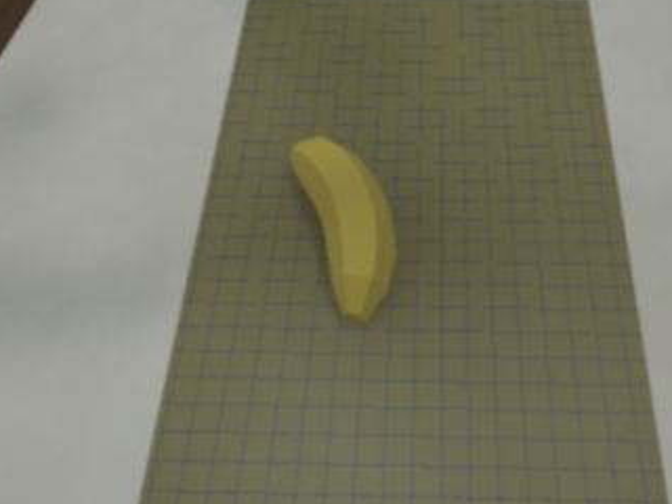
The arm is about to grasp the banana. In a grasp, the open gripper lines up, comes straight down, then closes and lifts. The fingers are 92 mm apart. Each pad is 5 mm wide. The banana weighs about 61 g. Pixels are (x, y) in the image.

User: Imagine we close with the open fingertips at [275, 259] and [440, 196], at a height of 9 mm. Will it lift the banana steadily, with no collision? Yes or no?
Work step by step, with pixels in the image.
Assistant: Way in: clear.
The fingers overlap it by 21 mm from their tips.
Width at the pads: 34 mm
Once gripped, the pads press on it head-on.
Weight: about 61 g
Center of mass: [347, 212], 9 mm horizontally from the middle of where it's gripped
The pads can hold that.
Answer: Yes
